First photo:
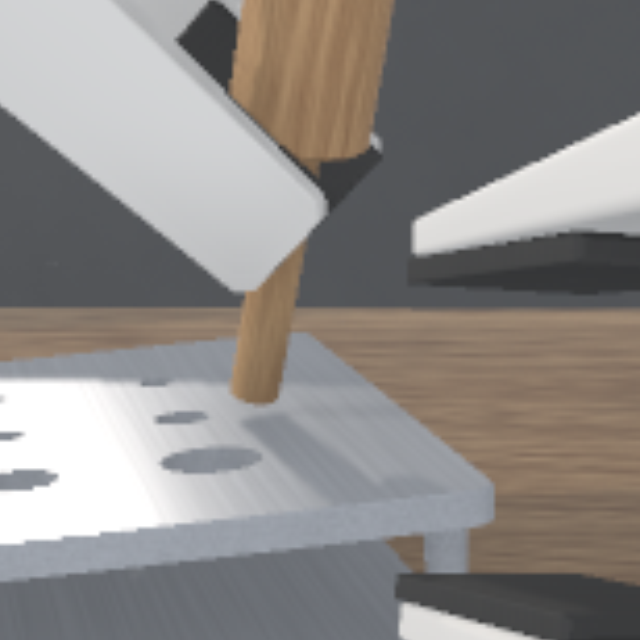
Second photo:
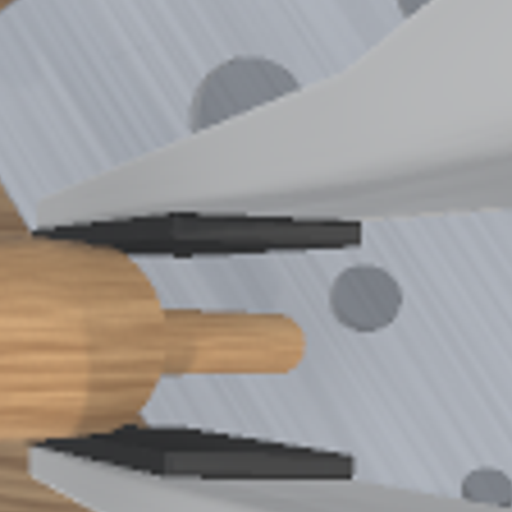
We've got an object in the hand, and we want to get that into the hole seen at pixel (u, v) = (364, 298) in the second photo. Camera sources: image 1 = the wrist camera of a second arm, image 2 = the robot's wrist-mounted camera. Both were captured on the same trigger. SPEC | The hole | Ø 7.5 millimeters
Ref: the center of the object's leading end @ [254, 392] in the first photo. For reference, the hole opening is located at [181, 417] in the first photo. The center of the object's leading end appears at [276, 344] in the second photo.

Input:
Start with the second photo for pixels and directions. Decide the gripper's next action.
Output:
Swing the object's tail end 17.2 degrees right and 8.0 degrees down in the image, pivoting on its tip. Move the object 8.5 mm right and 5.6 mm up in the image. Then guide it straight in.
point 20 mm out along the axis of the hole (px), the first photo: [170, 272]
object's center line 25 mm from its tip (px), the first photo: [282, 224]
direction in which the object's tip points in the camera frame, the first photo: [-0.09, 0.88, 0.47]
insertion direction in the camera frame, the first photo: [0.09, 0.97, 0.21]
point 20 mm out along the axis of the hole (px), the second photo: [332, 326]
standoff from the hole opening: 2.5 mm
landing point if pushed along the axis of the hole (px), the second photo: [281, 340]
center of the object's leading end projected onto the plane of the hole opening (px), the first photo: [255, 410]
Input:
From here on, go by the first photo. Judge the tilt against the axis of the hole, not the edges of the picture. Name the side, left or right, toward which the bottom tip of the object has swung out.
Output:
left
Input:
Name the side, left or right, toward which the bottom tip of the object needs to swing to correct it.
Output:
right
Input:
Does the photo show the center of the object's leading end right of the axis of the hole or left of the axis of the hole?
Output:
right
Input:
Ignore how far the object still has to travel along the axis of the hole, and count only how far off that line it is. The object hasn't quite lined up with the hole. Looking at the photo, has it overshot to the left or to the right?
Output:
It has overshot to the right.
